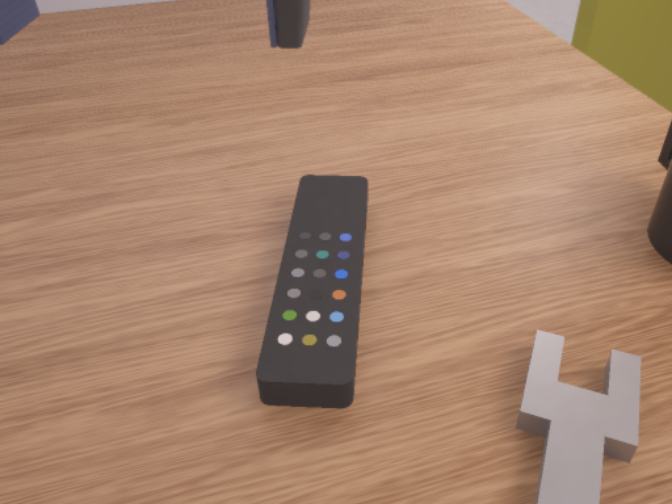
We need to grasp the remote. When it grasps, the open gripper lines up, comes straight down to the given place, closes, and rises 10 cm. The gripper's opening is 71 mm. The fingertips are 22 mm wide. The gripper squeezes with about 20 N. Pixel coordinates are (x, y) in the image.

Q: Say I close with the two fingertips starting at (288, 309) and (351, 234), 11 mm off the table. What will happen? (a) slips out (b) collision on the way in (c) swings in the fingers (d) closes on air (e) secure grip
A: b
